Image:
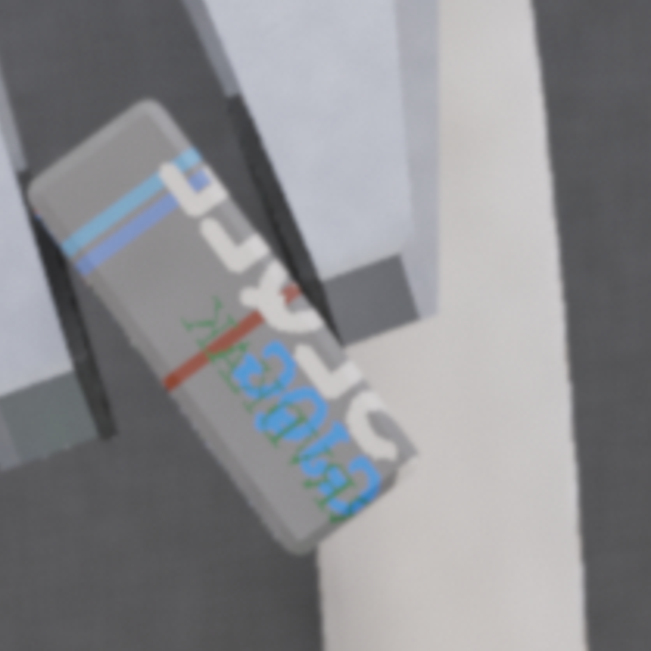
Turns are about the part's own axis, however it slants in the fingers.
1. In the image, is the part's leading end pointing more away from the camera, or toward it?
Toward
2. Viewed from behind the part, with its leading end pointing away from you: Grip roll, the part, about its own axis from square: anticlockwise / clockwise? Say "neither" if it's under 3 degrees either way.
Clockwise
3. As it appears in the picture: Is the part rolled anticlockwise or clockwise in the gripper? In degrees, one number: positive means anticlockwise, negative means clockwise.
+17
